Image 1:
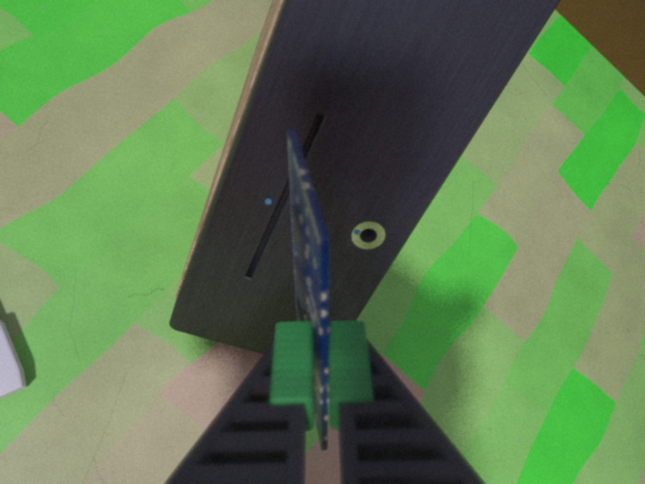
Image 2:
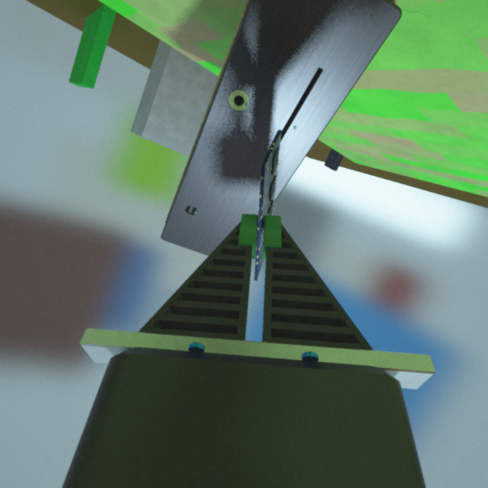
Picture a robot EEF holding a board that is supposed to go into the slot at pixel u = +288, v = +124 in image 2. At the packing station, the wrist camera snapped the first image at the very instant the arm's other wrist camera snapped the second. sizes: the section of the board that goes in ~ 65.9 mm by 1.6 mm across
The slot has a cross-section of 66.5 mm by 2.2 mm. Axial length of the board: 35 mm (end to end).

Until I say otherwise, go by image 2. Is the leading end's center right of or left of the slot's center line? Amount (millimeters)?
8 mm left
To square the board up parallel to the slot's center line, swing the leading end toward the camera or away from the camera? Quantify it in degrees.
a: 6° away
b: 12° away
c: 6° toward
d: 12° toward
c
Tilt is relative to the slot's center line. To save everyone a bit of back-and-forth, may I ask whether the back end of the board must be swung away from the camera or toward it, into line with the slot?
Away
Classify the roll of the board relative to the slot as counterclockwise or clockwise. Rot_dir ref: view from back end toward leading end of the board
counterclockwise
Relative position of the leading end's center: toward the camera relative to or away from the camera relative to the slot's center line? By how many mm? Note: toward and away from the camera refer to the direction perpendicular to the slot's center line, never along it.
14 mm away
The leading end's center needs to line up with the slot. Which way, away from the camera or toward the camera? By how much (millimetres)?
14 mm toward
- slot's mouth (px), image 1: [281, 205]
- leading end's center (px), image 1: [296, 249]
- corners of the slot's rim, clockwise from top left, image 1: [316, 116], [323, 119], [251, 277], [246, 275]
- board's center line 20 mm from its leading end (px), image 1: [311, 310]
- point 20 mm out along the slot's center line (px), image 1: [277, 242]
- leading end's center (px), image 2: [273, 190]
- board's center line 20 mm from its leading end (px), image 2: [265, 212]
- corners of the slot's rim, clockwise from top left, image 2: [318, 69], [321, 71], [264, 167], [261, 166]
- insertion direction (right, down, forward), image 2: [0.08, -0.72, 0.69]
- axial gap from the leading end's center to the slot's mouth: 44 mm
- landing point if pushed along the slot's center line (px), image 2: [275, 147]
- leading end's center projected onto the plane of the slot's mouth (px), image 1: [299, 163]
